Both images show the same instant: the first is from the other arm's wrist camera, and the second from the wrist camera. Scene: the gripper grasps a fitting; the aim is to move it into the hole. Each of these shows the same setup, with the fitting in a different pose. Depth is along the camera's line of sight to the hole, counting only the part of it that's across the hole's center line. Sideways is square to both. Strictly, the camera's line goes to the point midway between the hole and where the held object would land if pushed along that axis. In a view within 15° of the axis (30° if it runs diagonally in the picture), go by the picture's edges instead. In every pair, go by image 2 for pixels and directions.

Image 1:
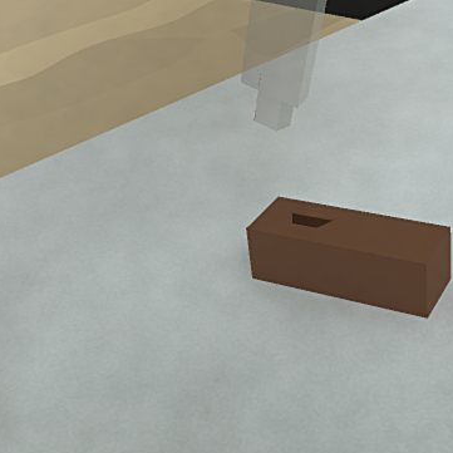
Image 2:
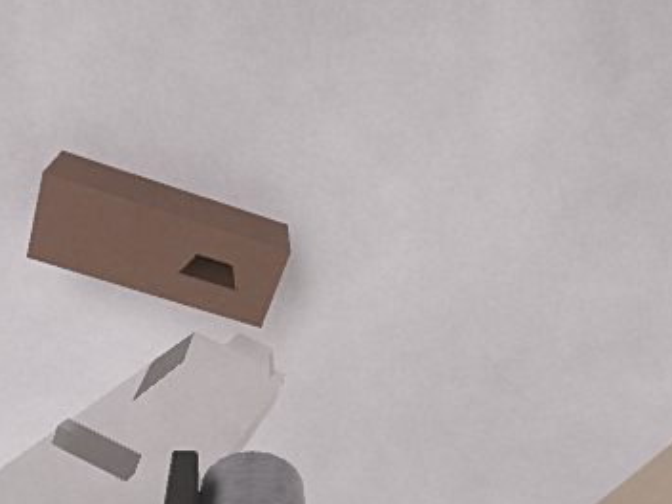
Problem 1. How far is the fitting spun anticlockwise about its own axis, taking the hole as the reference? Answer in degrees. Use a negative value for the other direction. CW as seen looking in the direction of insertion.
-1
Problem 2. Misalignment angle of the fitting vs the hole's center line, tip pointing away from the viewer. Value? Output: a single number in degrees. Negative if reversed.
13
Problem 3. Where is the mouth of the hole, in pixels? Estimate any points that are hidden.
(211, 271)

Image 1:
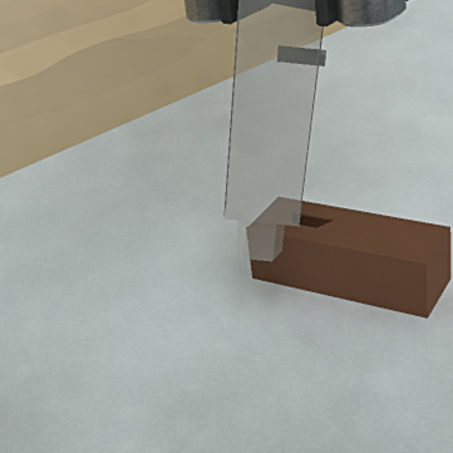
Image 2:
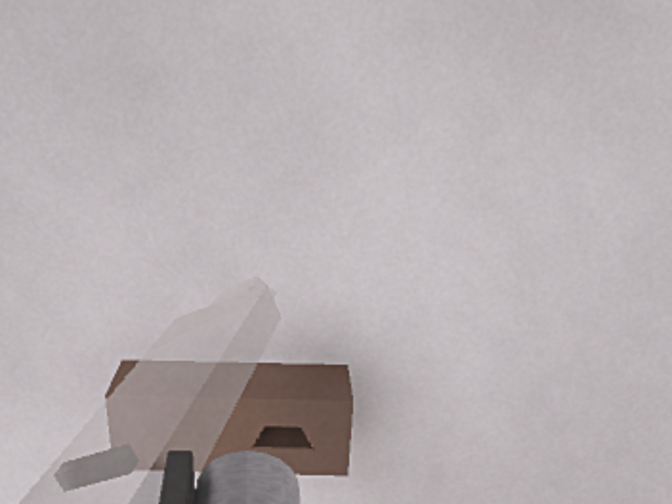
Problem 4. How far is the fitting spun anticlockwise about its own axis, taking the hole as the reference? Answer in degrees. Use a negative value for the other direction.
25
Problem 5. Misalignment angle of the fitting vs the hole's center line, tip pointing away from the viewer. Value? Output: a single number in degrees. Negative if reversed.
-1
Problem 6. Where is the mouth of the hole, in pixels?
(282, 438)

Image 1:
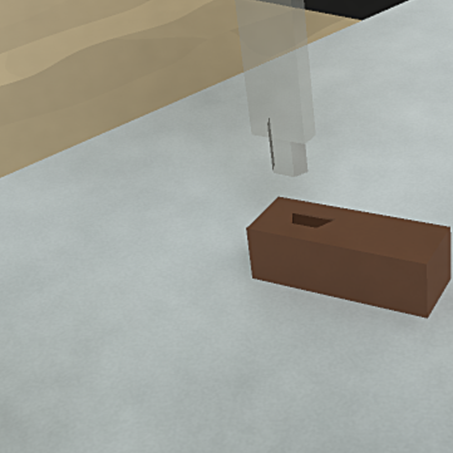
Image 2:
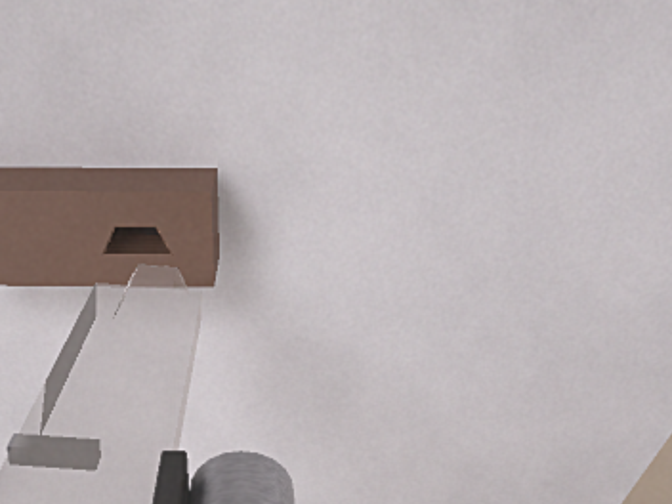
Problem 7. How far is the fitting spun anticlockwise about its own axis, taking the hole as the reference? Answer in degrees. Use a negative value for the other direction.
-5
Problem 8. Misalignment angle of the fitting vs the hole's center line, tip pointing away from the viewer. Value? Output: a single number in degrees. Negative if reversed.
0
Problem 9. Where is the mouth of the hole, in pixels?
(136, 241)

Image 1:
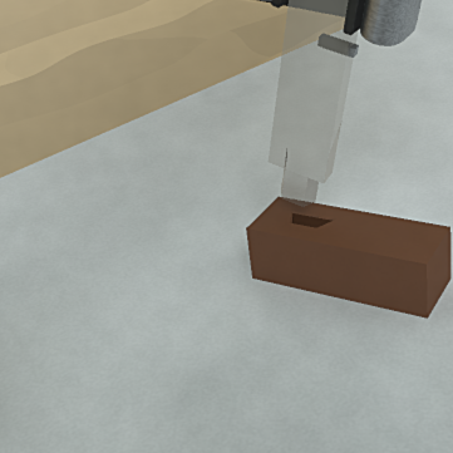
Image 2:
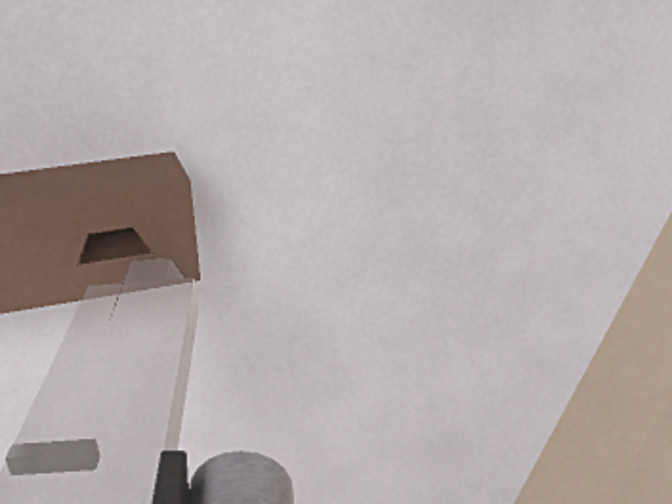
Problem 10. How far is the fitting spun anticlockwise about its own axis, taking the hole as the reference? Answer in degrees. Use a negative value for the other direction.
2
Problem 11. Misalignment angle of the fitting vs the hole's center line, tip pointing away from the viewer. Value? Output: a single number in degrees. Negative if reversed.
5
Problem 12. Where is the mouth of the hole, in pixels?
(113, 245)
